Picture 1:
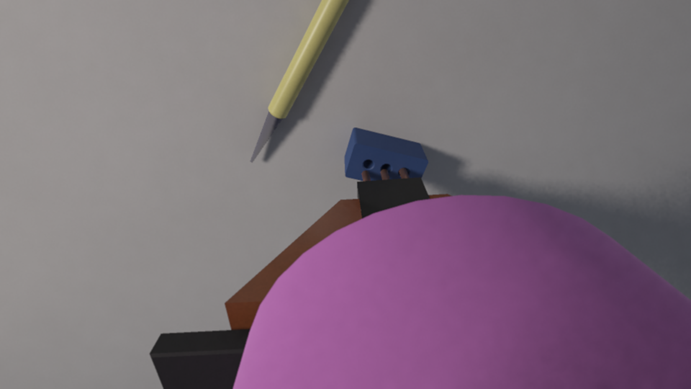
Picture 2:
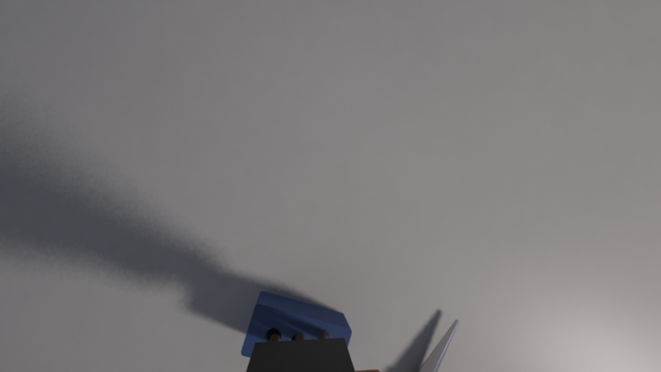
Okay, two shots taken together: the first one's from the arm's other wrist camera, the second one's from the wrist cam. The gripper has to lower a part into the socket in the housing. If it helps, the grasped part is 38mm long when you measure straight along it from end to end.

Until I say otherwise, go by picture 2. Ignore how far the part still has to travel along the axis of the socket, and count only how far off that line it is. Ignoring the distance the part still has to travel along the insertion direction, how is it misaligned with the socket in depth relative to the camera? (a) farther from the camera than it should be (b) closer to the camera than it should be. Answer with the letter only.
b
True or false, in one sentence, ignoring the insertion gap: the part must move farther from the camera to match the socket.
True, it must move farther from the camera.
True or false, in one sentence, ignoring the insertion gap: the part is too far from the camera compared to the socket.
False, it is not too far from the camera.
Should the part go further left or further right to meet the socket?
left
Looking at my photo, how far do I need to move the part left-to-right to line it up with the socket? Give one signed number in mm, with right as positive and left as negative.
-1.0 mm
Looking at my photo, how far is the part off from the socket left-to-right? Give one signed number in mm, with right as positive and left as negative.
+1.0 mm
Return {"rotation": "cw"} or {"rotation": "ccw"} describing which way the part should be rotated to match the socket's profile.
{"rotation": "cw"}
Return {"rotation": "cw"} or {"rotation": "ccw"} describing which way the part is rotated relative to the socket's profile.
{"rotation": "ccw"}
